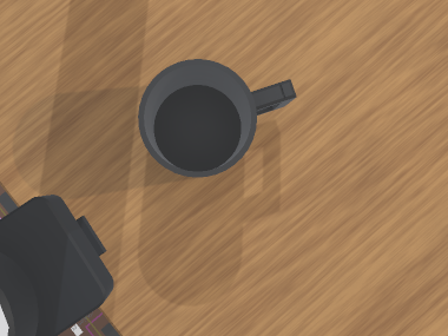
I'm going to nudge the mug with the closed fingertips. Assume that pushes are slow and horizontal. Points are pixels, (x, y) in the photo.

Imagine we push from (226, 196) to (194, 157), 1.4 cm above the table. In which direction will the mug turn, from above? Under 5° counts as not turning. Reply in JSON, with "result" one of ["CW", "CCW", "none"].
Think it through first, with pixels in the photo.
In the photo, it goes mostly up.
The center of mass is at (206, 121).
The push's line passes left of the center of mass.
Pushing up, left of the center of mass, turns it clockwise.
Answer: {"result": "CW"}
